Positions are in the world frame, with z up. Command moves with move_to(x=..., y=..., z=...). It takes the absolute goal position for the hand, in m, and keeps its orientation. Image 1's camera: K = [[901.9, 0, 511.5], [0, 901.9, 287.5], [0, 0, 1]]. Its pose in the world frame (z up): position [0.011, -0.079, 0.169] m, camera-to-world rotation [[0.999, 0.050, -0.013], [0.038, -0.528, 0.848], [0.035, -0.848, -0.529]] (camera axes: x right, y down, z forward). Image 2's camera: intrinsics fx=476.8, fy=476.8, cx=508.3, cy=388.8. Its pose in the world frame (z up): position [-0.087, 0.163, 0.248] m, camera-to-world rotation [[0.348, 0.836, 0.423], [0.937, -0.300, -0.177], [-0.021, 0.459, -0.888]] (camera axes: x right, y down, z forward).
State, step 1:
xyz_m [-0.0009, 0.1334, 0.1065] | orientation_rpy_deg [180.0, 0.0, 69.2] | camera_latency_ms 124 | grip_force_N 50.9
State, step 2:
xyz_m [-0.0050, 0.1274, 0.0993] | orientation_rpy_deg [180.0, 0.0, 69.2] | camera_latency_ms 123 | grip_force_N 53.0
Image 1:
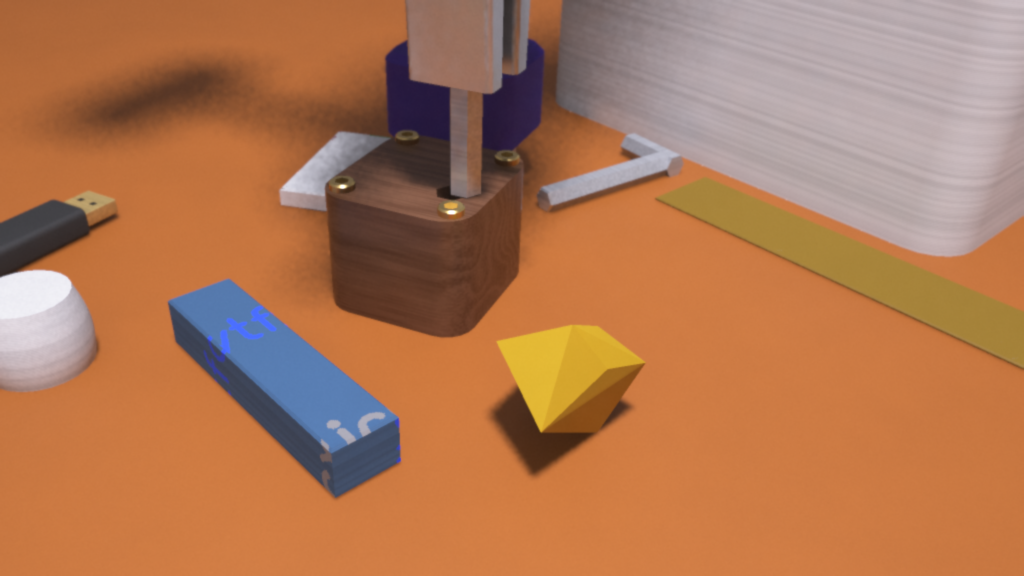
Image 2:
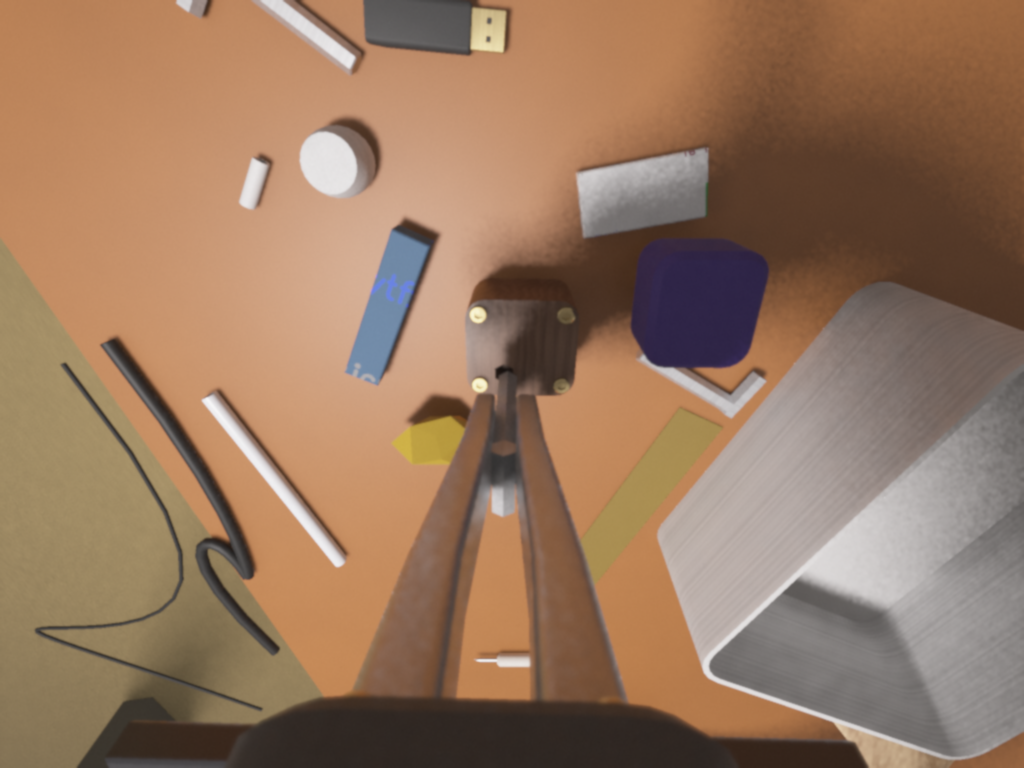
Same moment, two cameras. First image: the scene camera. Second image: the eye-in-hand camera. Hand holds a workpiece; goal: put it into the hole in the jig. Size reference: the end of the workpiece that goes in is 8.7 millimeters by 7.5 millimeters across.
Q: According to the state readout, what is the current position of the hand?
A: [-0.0050, 0.1274, 0.0993]
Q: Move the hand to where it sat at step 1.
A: move_to(x=-0.0009, y=0.1334, z=0.1065)
